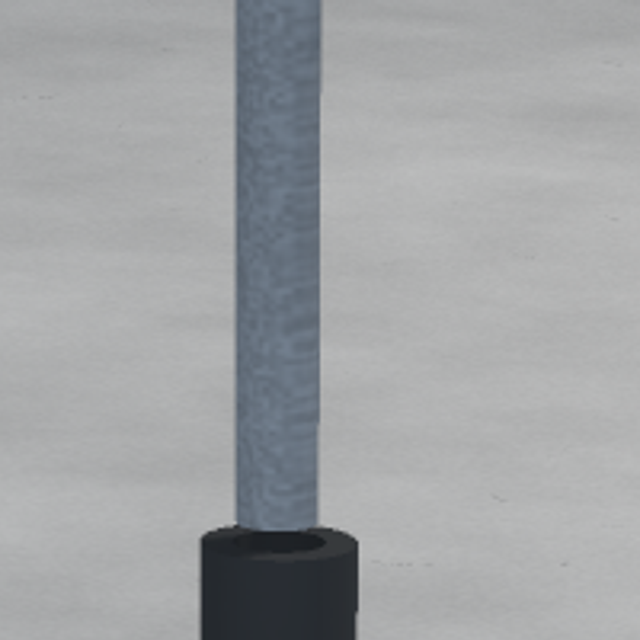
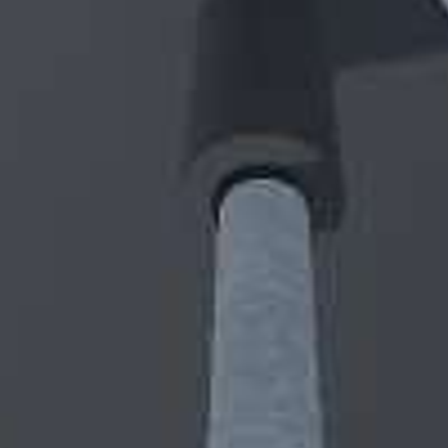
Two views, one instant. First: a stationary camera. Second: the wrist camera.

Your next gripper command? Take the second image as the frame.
It's lined up and straight, so slide it straight in.
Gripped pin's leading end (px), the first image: (277, 521)
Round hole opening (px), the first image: (279, 541)
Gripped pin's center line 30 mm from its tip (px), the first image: (278, 69)
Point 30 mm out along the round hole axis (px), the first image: (282, 90)
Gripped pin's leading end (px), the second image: (263, 215)
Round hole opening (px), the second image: (261, 205)
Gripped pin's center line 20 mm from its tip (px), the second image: (265, 402)
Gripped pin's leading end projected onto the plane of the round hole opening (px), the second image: (263, 205)
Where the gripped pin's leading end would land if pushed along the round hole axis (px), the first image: (277, 541)
